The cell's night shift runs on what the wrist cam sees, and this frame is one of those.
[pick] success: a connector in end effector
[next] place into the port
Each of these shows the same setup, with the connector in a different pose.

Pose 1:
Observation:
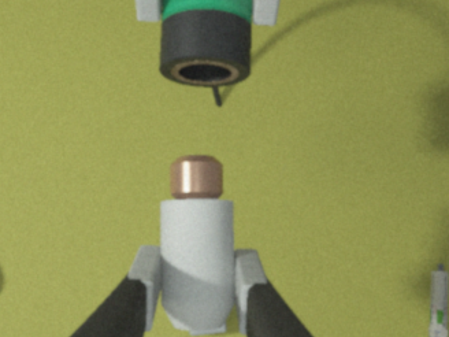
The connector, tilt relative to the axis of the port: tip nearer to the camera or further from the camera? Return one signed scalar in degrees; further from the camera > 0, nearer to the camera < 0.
-3
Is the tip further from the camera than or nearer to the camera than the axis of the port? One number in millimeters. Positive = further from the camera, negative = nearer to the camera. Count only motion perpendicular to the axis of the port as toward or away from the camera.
0

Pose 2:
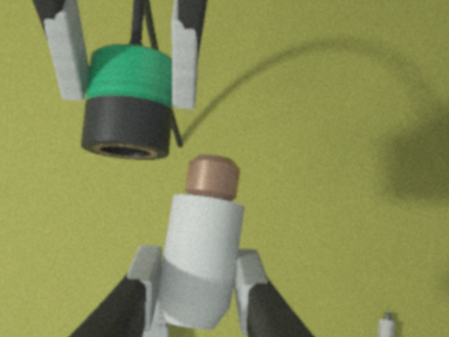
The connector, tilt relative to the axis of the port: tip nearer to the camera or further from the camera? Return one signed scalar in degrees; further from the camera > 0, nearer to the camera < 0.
0

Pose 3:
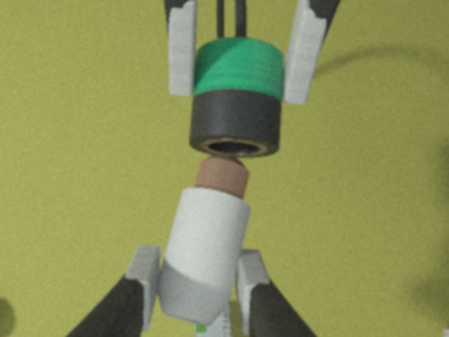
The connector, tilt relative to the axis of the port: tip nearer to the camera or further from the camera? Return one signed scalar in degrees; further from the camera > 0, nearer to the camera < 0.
8
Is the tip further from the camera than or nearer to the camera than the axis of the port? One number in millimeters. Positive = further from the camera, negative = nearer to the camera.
1

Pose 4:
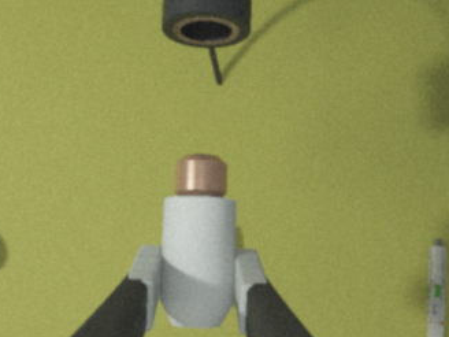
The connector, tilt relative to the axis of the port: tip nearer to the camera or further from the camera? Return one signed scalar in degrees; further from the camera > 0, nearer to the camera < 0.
0
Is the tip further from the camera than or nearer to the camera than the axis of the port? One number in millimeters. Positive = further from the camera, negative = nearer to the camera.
0

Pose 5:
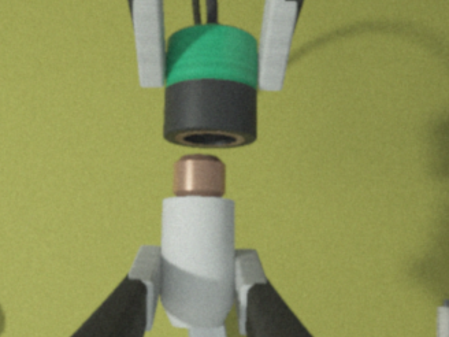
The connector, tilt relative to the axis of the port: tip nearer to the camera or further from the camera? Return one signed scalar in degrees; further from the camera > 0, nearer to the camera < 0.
0
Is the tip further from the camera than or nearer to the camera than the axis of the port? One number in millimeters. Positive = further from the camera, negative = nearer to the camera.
2

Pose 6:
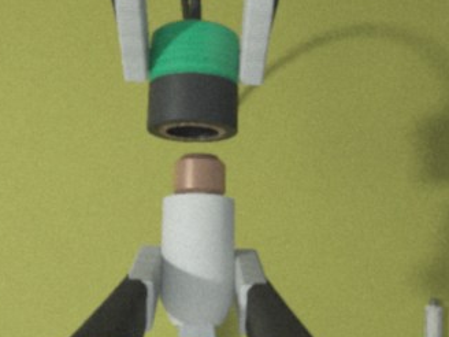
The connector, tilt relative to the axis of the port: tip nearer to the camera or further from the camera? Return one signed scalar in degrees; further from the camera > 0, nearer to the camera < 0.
2
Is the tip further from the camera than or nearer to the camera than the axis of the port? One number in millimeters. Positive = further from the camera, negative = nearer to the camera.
0

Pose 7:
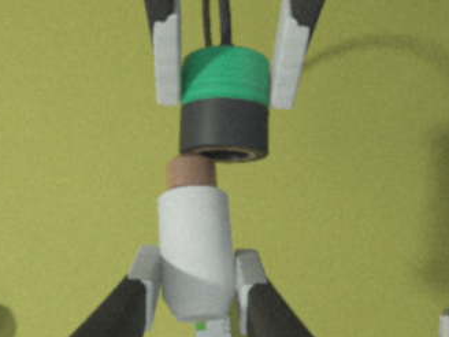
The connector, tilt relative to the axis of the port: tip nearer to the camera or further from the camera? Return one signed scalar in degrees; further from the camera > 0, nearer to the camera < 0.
13
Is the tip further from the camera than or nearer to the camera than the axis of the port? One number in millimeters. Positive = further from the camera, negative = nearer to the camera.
2

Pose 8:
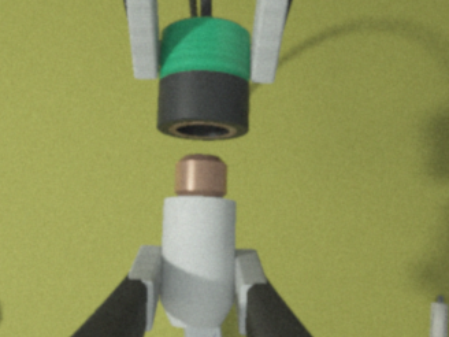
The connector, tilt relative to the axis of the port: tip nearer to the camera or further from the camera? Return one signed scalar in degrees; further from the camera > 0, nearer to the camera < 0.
0
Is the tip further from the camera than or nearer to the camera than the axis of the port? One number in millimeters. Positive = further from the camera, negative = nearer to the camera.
0
